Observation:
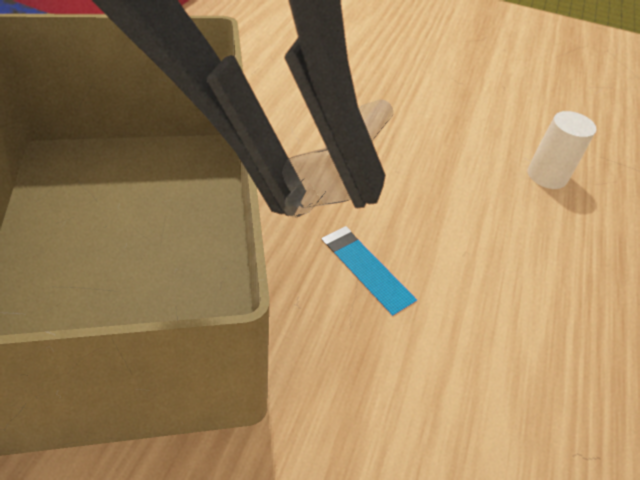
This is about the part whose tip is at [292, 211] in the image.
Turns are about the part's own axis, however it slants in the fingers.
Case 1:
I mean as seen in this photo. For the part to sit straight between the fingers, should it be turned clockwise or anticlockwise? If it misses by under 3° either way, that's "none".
clockwise
